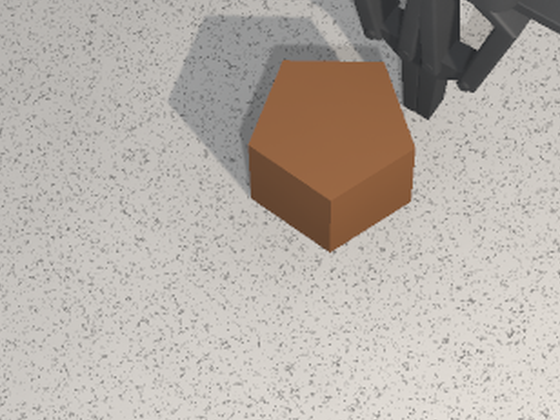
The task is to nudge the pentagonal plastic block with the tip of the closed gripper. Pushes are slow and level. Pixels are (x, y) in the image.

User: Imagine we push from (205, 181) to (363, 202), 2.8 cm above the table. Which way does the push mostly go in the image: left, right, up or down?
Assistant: right

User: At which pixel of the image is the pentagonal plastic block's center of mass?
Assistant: (331, 150)

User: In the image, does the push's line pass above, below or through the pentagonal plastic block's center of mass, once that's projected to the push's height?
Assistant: Below it

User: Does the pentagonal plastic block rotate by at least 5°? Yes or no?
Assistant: Yes
